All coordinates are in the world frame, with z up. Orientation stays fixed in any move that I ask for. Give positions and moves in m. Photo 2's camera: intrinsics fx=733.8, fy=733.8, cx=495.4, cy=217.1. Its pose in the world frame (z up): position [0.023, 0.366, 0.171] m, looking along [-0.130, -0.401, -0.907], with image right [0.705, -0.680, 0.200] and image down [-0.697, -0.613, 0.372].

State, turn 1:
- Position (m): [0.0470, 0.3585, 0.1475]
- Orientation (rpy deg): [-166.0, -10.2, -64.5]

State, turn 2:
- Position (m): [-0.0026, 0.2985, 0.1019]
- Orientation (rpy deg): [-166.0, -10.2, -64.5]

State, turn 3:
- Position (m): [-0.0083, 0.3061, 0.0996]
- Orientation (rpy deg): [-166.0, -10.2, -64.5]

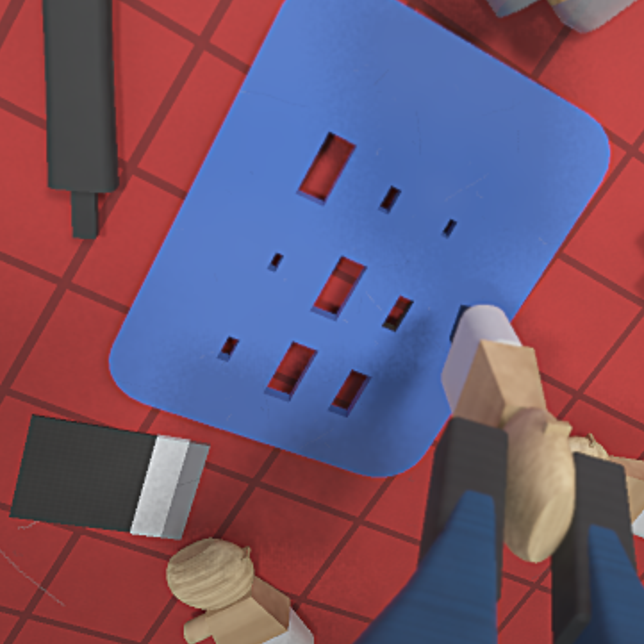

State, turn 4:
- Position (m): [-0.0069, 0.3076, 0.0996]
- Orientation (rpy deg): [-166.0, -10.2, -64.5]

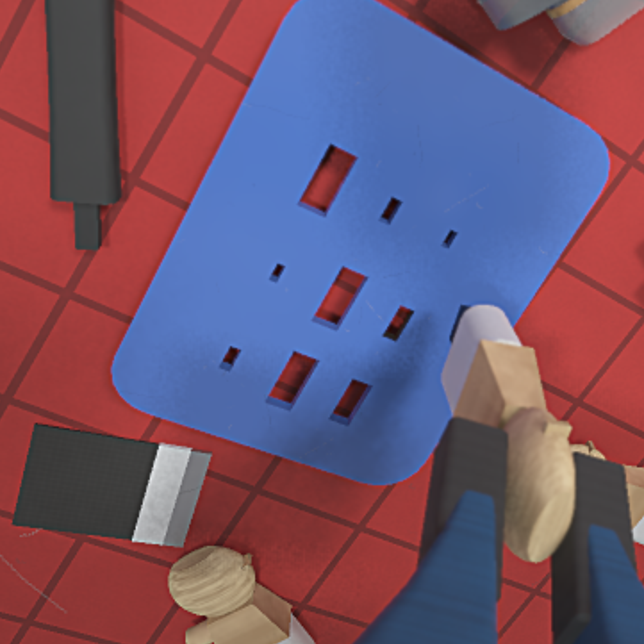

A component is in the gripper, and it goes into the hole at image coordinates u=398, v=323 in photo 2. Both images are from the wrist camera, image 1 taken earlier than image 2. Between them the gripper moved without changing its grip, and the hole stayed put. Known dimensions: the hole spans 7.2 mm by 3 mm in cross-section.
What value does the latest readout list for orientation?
[-166.0, -10.2, -64.5]
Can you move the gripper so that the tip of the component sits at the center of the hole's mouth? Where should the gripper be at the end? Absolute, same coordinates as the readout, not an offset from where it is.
[-0.0184, 0.3101, 0.0875]
